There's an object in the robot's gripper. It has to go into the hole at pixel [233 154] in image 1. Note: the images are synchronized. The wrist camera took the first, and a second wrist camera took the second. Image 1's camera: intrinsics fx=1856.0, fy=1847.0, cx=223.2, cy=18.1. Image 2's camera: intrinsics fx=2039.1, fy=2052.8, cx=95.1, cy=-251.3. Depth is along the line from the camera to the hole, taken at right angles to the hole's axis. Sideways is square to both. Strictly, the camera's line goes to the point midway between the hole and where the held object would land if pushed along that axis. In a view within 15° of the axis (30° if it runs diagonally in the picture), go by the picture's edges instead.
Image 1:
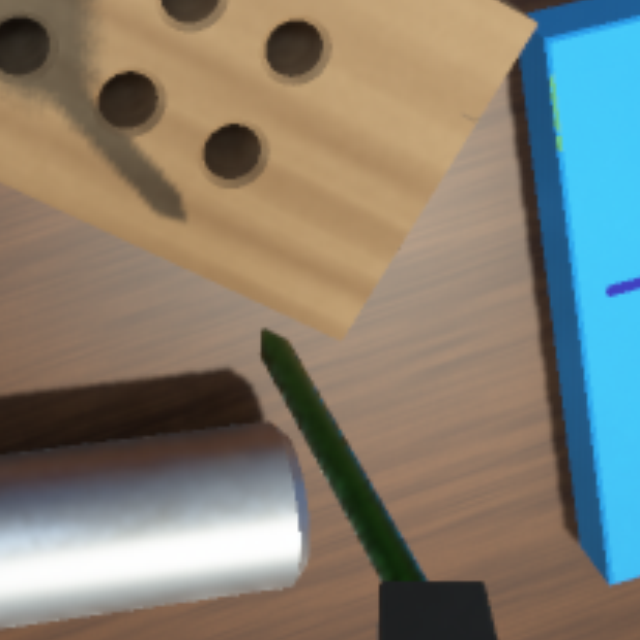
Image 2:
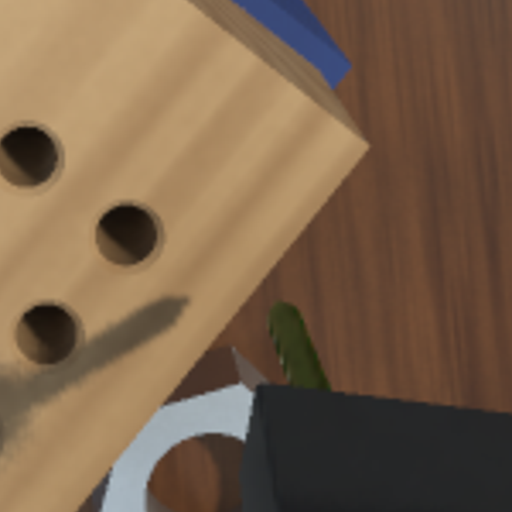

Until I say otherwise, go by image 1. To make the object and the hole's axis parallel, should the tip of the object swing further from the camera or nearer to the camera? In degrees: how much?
0 degrees
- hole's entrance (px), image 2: (126, 237)
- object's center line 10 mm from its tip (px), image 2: (296, 351)
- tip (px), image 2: (277, 302)
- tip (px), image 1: (264, 330)
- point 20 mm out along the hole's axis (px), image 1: (296, 250)
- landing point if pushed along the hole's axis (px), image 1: (232, 272)
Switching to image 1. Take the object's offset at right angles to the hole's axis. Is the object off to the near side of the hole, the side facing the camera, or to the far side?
far
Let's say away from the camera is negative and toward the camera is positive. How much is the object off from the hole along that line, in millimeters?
-9 mm
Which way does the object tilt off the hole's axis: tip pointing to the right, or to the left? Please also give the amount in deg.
0 degrees
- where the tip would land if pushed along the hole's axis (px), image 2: (259, 255)
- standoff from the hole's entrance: 11 mm
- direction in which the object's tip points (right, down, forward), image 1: [-0.22, -0.28, 0.93]
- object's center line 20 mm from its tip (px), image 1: (335, 458)
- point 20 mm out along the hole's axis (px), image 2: (142, 325)
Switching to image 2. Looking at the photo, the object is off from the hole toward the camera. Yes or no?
No
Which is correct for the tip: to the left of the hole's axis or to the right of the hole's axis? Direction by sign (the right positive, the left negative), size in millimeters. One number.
10
